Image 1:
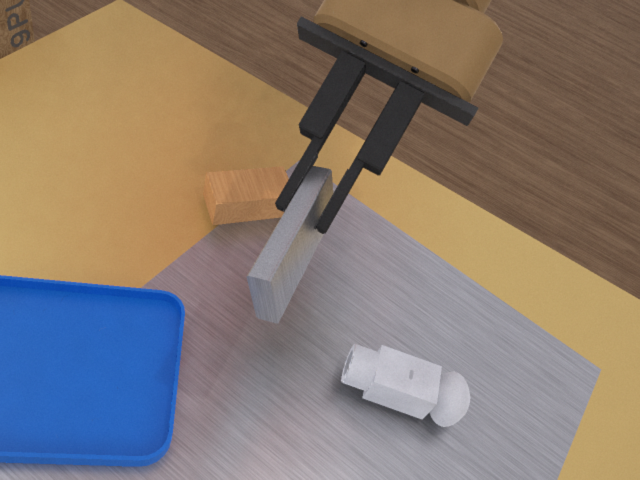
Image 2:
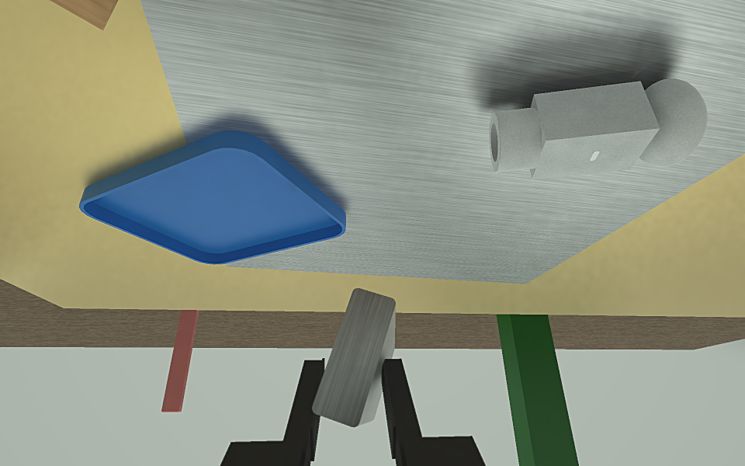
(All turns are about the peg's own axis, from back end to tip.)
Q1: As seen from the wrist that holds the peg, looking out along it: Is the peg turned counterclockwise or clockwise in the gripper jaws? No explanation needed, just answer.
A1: clockwise

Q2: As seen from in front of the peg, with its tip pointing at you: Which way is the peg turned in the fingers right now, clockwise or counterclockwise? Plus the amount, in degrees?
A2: counterclockwise, 19.1°
